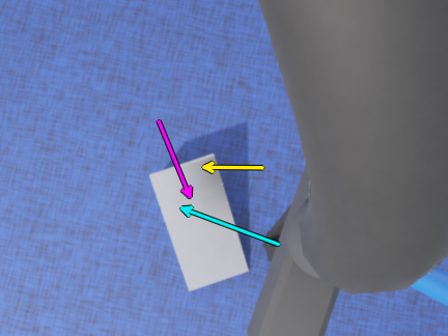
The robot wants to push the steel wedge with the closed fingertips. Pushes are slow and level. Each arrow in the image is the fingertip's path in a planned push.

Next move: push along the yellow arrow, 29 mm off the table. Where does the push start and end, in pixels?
From [262, 167] to [204, 167]

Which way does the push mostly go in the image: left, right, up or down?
left

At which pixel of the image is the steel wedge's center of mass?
[195, 209]

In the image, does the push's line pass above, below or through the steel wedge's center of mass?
Above it

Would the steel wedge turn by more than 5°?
Yes
